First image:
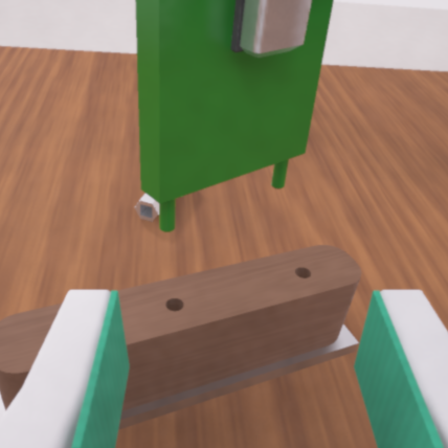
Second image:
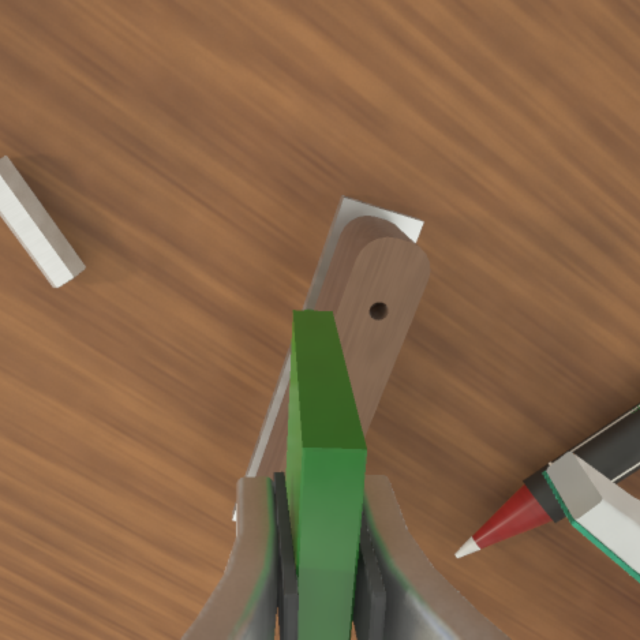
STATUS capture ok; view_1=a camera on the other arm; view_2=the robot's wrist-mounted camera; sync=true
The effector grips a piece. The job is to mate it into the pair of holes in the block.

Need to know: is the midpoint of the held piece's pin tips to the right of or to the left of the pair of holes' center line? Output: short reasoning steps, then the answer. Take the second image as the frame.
Tip at [304, 399], pair of holes at [351, 381]
Gap along the axis ≈ 21.5 mm
Pushed straight in, it lands at [298, 367]
Its miss has a component of 47.2 px to the left
Scale that way ≈ 3.28 px/mm
Offset = 47.2 / 3.28 = 14.4 mm
Answer: Left
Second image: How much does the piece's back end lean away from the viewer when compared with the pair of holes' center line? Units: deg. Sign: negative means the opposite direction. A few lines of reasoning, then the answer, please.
Tip at [304, 399]
50 mm back along its center line: [314, 505]
If it were straight, that would be at [327, 508]
The difference has a component of 6.6 px toward the viewer
At about 4.15 px/mm, that's 6.6 / 4.15 = 1.6 mm
Its back end leans asin(1.6 / 50) = 2° that way, so its tip points away from the viewer
Answer: -2
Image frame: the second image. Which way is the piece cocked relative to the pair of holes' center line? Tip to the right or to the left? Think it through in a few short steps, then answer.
Tip at [304, 399]
50 mm back along its center line: [314, 505]
If it were straight, that would be at [327, 508]
The difference has a component of 11.7 px to the left
At about 4.9 px/mm, that's 11.7 / 4.9 = 2.4 mm
Its back end leans asin(2.4 / 50) = 3° that way, so its tip points to the right
Answer: Right
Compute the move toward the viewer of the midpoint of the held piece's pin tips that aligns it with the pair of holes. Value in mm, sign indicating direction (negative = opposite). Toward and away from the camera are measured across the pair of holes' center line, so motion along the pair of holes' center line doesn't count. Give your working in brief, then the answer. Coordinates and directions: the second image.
The second image: tip at [304, 399], pair of holes at [351, 381]
The first image: tip at [226, 206], pair of holes at [242, 287]
Let g be the gap along the axis, d the offset away from the second image's camera, and s the offset to the right in the second image
s ≈ -14.4 mm
In the second image it looks 0.2 mm out along the axis: 0.45 g + 0.89 d + 0.07 s = 0.2
In the first image it looks 25.5 mm out along the axis: 0.73 g - 0.63 d - 0.27 s = 25.5
Solving: g = 21.4 mm, d = -9.5 mm
Answer: -9.5
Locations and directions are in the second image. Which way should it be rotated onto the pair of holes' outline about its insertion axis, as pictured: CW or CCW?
CW
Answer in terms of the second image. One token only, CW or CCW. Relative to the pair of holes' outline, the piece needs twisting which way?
CW
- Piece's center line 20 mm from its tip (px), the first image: [231, 150]
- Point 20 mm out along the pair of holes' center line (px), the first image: [250, 240]
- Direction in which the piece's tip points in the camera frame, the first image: [-0.06, 0.80, 0.59]
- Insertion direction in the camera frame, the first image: [-0.08, 0.77, 0.63]
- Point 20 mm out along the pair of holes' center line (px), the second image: [363, 411]
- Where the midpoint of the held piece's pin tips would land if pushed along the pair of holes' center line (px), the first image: [220, 256]
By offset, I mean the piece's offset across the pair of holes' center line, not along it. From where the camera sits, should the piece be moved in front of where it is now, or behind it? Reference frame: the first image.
in front
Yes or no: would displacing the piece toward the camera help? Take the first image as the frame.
Yes
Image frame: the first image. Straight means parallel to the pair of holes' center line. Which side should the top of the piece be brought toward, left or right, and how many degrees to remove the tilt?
Right, 2°
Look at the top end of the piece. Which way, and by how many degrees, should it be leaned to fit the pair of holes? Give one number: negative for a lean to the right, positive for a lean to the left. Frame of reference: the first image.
-2°
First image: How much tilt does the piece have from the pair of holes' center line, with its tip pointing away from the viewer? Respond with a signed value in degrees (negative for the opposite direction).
-3
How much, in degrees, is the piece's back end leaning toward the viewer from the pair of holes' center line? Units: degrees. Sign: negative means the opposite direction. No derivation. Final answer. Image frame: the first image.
-3
